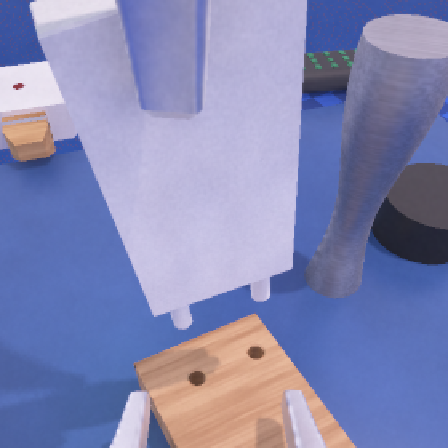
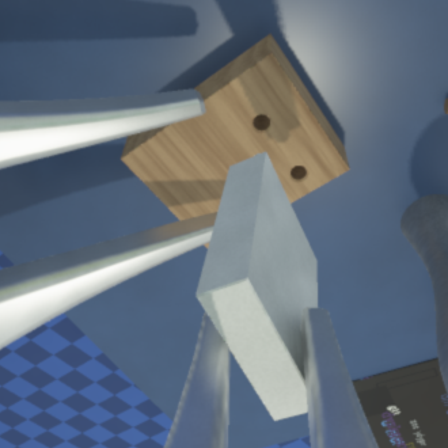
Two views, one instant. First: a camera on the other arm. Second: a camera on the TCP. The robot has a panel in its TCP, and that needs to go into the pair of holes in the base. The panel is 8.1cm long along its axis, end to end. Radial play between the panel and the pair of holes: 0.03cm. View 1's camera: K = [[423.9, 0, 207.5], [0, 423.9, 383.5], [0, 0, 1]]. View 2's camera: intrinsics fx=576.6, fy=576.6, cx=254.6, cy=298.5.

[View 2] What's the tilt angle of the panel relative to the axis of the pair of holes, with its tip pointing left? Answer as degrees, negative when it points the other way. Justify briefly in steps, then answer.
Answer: Tip at [277, 194]
50 mm back along its center line: [269, 278]
If it were straight, that would be at [283, 297]
The difference has a component of 12.8 px left
At about 3.7 px/mm, that's 12.8 / 3.7 = 3.5 mm
Its tail end leans asin(3.5 / 50) = 4° that way, so its tip points right
=> -4
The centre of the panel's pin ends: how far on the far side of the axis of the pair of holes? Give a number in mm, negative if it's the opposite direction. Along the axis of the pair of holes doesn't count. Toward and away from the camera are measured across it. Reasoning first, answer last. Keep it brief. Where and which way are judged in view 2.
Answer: View 2: tip at [277, 194], pair of holes at [280, 149]
View 1: tip at [222, 308], pair of holes at [227, 364]
Let g be the gap along the axis, d the offset away from view 2's camera, and s the offset to the right in view 2
s ≈ -2.4 mm
In view 2 it looks 14.6 mm out along the axis: 0.49 g + 0.87 d + 0.01 s = 14.6
In view 1 it looks -2.7 mm across the axis (right is positive): 1.0 d - 0.04 s = -2.7
Solving: g = 34.8 mm, d = -2.8 mm
=> -2.8
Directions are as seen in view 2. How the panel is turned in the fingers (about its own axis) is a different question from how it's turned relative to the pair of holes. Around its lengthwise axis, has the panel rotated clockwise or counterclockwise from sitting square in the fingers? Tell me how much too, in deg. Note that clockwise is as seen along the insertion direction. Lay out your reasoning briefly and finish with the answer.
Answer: Across its tip, its midline runs from [269, 197] to [285, 191]
Square in the fingers, that would run from [268, 194] to [285, 195]
So it's rolled about 25° counterclockwise
=> 25 degrees counterclockwise
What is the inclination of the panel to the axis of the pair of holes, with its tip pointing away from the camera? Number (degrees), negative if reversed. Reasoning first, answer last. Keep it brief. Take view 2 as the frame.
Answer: Tip at [277, 194]
50 mm back along its center line: [269, 278]
If it were straight, that would be at [283, 297]
The difference has a component of 17.9 px toward the camera
At about 2.72 px/mm, that's 17.9 / 2.72 = 6.6 mm
Its tail end leans asin(6.6 / 50) = 8° that way, so its tip points away from the camera
=> 8
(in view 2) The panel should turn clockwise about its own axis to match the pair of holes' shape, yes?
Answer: no
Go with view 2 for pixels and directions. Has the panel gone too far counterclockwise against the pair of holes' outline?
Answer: No
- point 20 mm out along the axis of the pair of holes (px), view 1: [229, 332]
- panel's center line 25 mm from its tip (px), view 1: [212, 251]
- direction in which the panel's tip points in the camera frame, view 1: [0.14, 0.46, 0.88]
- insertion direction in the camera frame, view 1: [0.00, 0.52, 0.86]
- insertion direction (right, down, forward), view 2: [-0.01, -0.69, 0.72]
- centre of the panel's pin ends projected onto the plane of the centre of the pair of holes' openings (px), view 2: [273, 143]
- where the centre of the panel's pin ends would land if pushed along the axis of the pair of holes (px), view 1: [219, 369]
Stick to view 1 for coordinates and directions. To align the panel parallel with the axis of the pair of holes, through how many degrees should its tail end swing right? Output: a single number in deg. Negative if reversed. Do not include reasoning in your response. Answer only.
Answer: 7
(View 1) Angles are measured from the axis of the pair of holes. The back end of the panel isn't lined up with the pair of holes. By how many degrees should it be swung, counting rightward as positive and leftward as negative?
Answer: +7°
